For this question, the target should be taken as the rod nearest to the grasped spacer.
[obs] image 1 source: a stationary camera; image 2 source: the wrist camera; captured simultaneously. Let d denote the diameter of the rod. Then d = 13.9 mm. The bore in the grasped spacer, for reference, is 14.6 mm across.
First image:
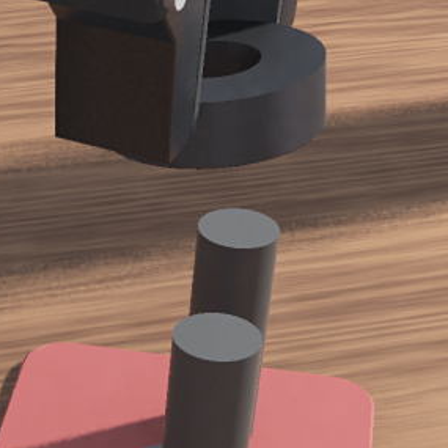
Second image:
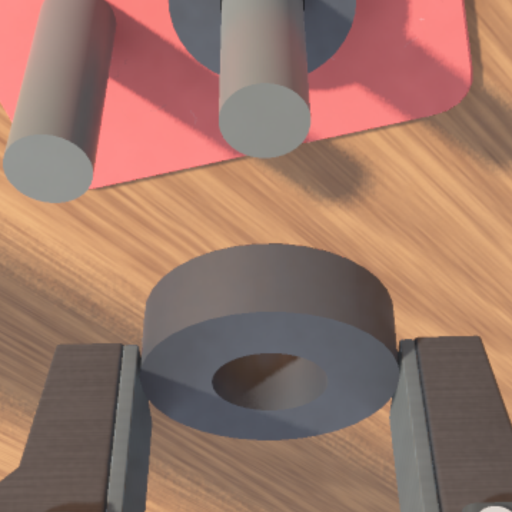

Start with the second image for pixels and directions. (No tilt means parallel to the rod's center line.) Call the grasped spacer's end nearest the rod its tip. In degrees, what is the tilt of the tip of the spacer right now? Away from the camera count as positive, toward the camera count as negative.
-8°

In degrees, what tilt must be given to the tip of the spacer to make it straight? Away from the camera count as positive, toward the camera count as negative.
+8°

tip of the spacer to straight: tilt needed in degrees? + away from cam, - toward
+8°

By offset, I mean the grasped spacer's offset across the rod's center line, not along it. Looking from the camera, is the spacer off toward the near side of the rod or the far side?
Far side

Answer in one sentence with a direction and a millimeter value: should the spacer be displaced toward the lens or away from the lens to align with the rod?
It should be displaced 4.4 mm toward the lens.

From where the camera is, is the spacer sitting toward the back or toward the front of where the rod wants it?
back
